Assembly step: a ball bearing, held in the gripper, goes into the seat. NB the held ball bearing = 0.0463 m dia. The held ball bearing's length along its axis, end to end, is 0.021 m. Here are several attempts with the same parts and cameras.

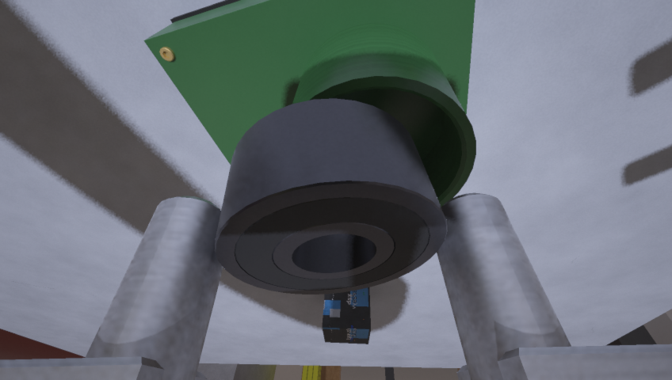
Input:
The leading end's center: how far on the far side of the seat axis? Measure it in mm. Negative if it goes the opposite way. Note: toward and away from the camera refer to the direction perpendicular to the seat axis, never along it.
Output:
-2.8
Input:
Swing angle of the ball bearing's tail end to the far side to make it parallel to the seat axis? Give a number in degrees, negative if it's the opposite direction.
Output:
-5
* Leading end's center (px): (326, 179)
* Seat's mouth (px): (373, 171)

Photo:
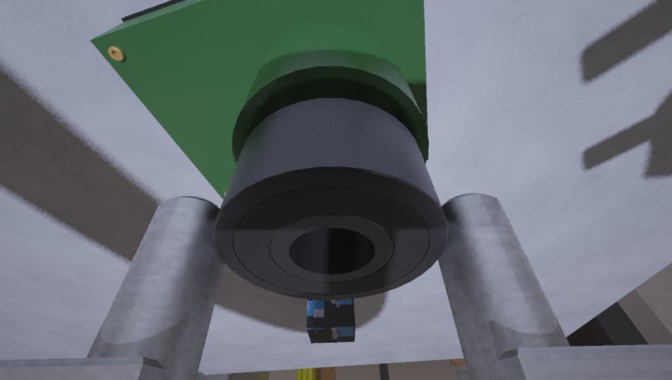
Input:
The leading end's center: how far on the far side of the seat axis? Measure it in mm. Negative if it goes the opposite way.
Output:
0.0
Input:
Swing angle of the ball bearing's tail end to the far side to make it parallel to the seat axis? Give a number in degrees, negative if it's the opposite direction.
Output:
0
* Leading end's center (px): (331, 181)
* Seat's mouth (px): (331, 163)

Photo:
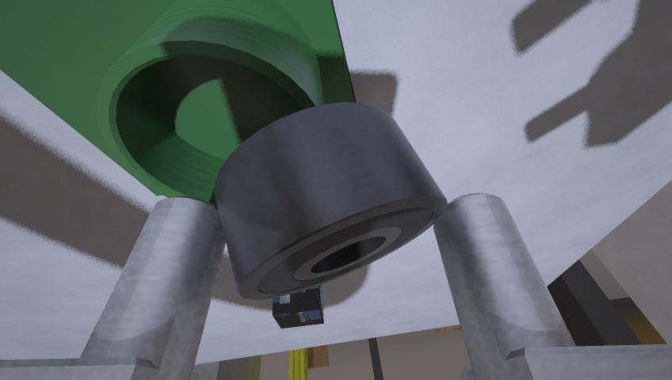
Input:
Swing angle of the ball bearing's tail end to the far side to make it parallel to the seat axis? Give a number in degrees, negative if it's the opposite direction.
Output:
-9
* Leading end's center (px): (314, 176)
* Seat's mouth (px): (225, 151)

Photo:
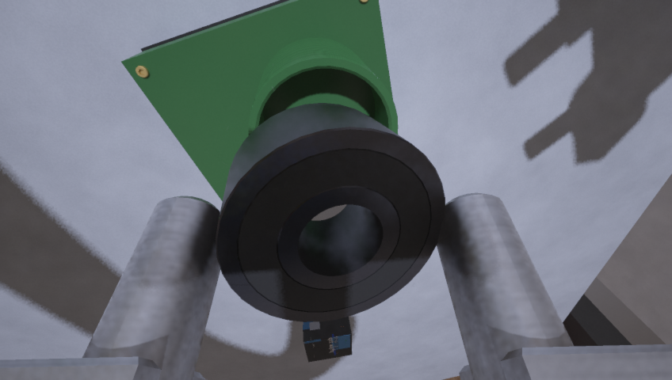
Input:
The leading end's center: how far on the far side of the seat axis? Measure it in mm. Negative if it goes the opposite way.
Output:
-0.6
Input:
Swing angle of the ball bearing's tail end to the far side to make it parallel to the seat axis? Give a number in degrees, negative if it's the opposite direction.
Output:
+8
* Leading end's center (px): (320, 192)
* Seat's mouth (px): (325, 138)

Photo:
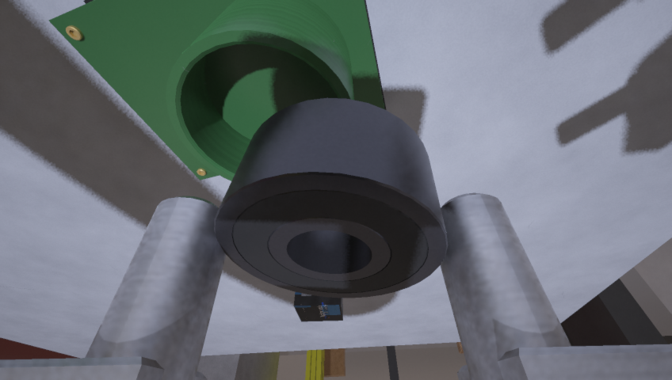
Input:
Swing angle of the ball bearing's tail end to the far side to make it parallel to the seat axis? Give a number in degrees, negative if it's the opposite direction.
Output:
-1
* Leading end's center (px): (337, 180)
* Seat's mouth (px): (265, 130)

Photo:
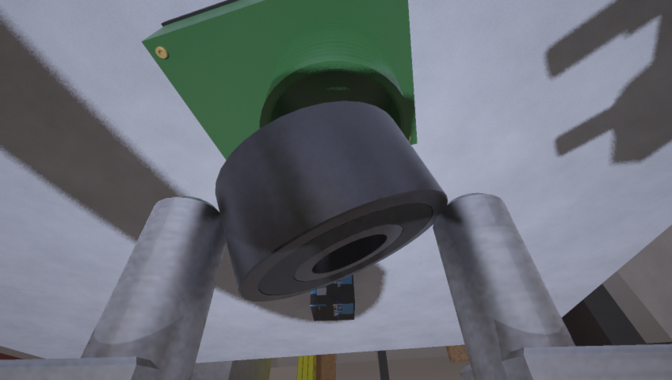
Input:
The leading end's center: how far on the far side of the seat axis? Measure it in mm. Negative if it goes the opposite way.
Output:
-9.9
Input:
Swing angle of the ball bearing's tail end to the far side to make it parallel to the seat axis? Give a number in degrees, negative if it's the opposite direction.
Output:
-15
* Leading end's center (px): (315, 177)
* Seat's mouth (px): (335, 138)

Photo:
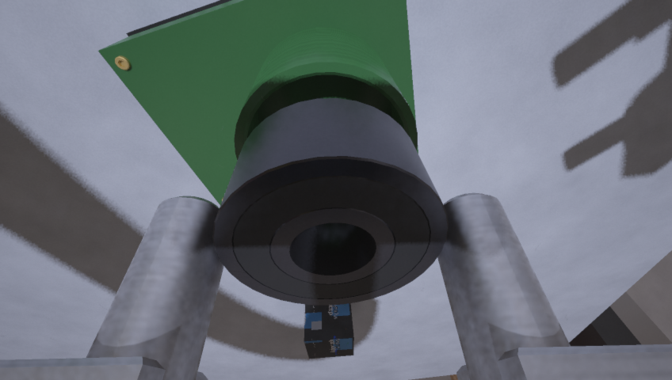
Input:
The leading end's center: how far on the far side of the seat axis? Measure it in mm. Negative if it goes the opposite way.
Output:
-0.1
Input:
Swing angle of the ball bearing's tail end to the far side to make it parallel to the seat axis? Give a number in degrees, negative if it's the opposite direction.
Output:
0
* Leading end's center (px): (329, 184)
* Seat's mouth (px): (327, 157)

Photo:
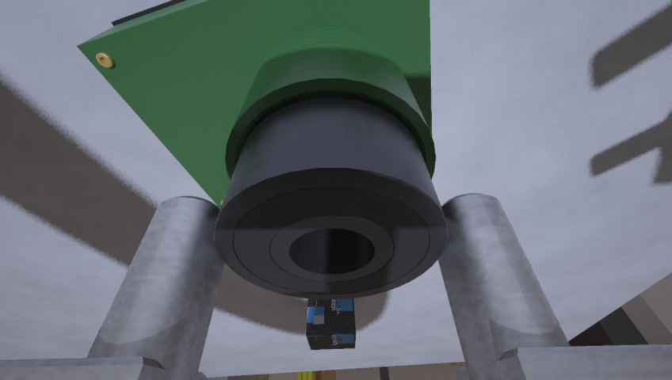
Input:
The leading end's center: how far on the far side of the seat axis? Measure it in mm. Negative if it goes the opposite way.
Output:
+0.1
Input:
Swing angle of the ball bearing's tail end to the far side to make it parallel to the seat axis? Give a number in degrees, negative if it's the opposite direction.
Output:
0
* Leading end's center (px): (331, 181)
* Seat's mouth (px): (331, 179)
